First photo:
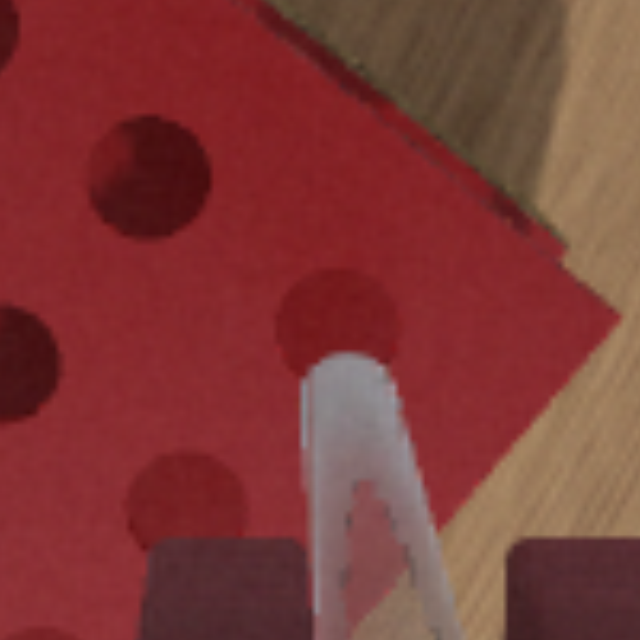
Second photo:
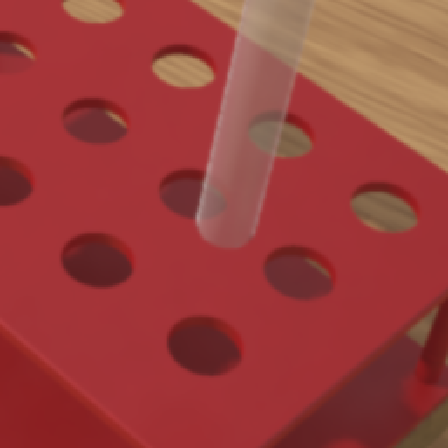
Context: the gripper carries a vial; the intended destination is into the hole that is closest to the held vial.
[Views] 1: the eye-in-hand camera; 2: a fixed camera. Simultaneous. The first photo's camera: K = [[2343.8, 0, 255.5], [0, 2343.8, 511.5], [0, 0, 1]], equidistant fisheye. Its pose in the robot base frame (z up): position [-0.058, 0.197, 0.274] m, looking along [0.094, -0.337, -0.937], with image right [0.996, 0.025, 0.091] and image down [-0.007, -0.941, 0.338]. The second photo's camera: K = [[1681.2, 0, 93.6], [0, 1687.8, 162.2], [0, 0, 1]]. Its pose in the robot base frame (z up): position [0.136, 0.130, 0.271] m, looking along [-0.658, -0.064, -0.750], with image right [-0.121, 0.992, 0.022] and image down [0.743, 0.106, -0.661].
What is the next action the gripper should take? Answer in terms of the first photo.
It's lined up and straight, so push it straight in.
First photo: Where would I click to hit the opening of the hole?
[337, 328]
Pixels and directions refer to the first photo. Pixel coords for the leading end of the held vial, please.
[348, 399]
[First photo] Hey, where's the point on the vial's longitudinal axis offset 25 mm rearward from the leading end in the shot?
[359, 465]
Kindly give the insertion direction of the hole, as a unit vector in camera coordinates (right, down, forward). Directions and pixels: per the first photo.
[0.00, -0.27, 0.96]
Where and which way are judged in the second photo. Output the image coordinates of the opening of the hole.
[205, 345]
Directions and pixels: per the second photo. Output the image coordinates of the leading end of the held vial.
[224, 228]
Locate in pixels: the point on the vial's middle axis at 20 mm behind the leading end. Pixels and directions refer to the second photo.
[247, 133]
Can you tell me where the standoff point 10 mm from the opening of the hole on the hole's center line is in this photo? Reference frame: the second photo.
[215, 305]
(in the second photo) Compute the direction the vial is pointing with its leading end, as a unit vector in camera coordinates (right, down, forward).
[-0.11, 0.72, 0.69]
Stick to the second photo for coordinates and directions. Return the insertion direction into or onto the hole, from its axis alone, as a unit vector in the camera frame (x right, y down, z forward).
[-0.10, 0.72, 0.69]
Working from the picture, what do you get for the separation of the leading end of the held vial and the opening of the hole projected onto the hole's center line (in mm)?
27.6
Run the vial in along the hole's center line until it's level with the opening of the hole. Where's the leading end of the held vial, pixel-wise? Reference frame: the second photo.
[198, 344]
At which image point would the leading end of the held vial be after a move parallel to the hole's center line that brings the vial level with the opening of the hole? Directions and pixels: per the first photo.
[337, 340]
